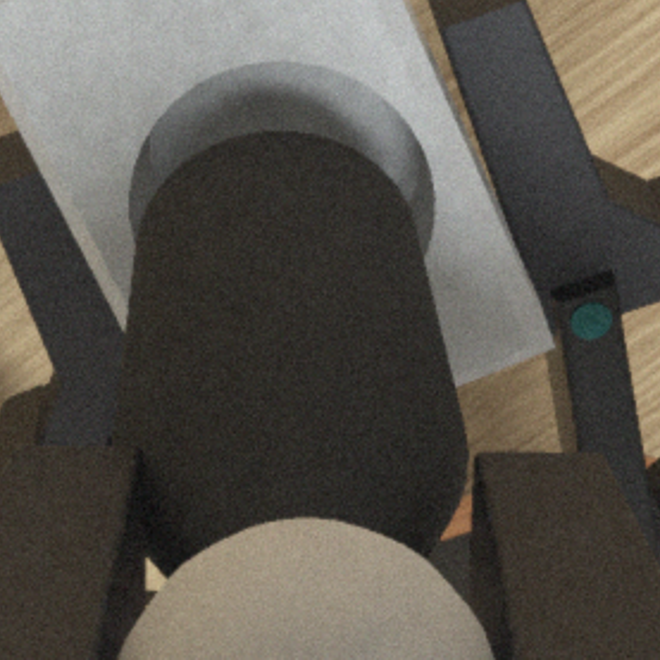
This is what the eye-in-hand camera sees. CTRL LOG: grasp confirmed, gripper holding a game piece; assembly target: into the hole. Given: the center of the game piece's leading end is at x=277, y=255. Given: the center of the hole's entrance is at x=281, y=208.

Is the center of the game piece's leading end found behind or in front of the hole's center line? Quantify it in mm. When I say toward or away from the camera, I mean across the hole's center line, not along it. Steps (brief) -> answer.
Leading end at x=277, y=255, hole at x=281, y=208
Gap along the axis ≈ 3.8 mm
Pushed straight in, it lands at x=278, y=239
Its miss has a component of 31.1 px away from the viewer
Scale that way ≈ 9.67 px/mm
Offset = 31.1 / 9.67 = 3.2 mm
Answer: behind, 3.2 mm
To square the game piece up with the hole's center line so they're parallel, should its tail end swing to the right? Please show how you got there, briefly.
Leading end at x=277, y=255
30 mm back along its center line: x=290, y=468
If it were straight, that would be at x=265, y=420
The difference has a component of 28.6 px to the right
At about 13.52 px/mm, that's 28.6 / 13.52 = 2.1 mm
Its tail end leans asin(2.1 / 30) = 4° that way, so its leading end points to the left
Answer: no
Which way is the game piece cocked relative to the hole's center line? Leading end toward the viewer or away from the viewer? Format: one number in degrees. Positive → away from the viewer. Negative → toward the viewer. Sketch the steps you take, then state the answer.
If it were straight, the game piece would be seen about 23° from end-on
It's seen about 31° from end-on
Its tail end leans 31 - 23 = 8° away from the viewer, so its leading end points toward the viewer
Answer: -8
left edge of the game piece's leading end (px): x=140, y=251
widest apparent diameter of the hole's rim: 306 px
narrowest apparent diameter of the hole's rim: 286 px
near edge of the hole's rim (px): x=292, y=61
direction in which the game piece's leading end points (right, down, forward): [-0.05, -0.37, 0.93]
